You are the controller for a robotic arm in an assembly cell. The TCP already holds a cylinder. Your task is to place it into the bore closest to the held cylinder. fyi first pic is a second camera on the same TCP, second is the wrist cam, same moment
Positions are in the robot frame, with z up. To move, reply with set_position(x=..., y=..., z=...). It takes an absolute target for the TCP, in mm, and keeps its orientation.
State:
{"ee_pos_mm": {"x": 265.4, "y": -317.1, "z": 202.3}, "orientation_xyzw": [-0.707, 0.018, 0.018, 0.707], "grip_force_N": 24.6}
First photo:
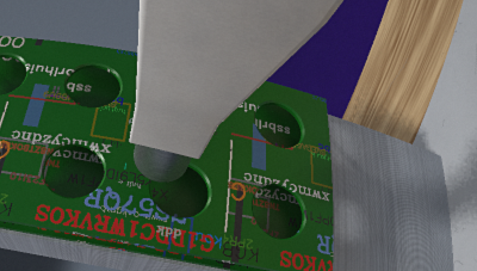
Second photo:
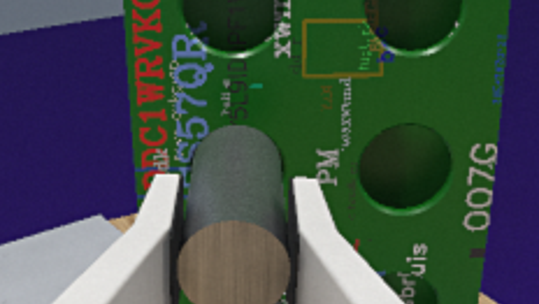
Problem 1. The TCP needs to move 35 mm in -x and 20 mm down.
set_position(x=230.4, y=-317.1, z=182.3)
